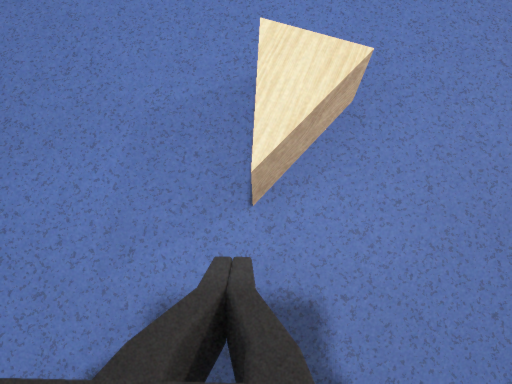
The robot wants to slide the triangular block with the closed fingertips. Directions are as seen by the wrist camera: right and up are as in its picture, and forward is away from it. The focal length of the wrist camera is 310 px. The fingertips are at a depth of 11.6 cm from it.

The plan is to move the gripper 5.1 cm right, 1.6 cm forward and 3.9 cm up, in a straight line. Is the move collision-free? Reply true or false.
true

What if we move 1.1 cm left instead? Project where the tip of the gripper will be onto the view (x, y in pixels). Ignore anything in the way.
(202, 282)

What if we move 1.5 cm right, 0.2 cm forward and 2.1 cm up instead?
(272, 226)
